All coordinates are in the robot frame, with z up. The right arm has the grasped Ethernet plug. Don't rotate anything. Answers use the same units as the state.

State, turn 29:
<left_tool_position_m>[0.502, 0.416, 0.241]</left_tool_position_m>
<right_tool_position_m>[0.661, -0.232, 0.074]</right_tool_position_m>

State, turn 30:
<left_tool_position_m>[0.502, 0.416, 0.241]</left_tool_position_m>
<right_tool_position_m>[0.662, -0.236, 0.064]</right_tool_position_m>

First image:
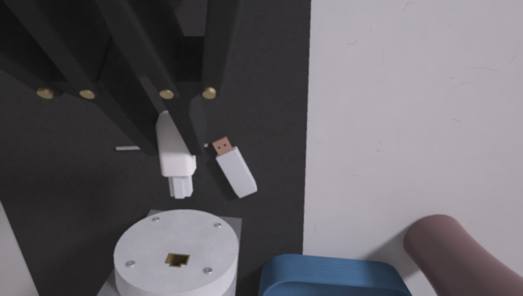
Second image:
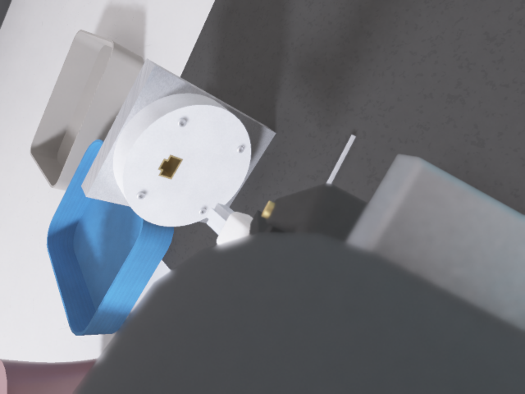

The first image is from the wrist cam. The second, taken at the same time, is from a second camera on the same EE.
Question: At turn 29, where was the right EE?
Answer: [0.661, -0.232, 0.074]
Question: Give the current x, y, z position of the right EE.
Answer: [0.662, -0.236, 0.064]
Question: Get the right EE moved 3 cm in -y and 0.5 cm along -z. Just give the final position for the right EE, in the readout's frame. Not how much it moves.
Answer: [0.662, -0.266, 0.059]
